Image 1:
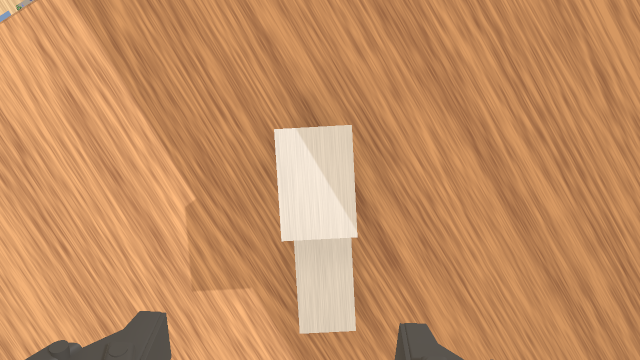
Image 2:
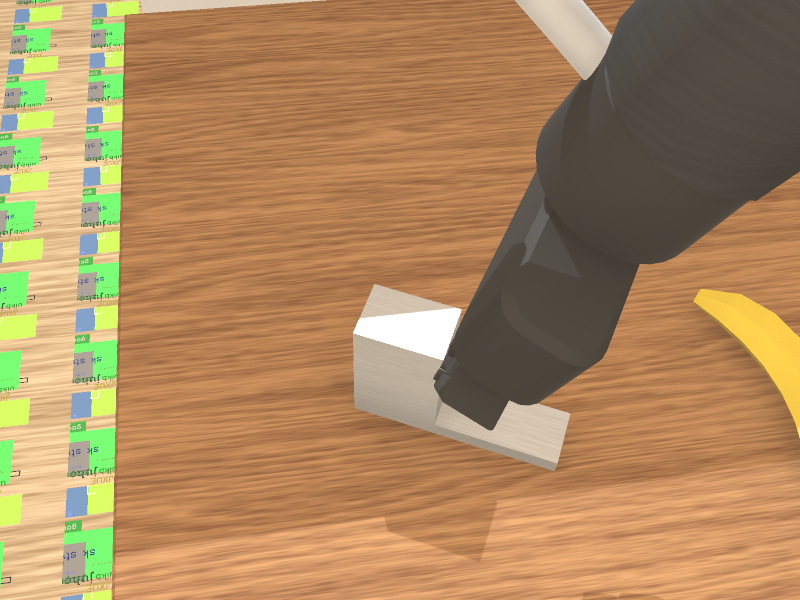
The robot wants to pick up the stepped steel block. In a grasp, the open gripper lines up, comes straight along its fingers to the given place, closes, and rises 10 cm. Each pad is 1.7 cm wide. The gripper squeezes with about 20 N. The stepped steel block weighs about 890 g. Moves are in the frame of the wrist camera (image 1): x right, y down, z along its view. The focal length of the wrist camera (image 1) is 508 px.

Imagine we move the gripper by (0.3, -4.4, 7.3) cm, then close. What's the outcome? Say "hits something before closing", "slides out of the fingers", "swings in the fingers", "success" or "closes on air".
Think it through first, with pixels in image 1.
Open fingertips: (225, 184) and (377, 191)
Their height above the table: 4.8 cm
Way in: clear.
The fingers overlap it by 3.0 cm from their tips.
Width at the pads: 3.3 cm
Once gripped, the pads press on it head-on.
Weight: about 890 g
Center of mass: (318, 191)
The pads can hold that.
Answer: success

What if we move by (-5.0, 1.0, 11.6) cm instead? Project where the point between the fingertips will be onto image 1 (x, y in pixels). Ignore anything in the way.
(204, 288)

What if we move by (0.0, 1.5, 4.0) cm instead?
(290, 346)

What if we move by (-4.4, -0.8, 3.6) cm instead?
(169, 287)

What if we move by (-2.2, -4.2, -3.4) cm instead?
(173, 202)
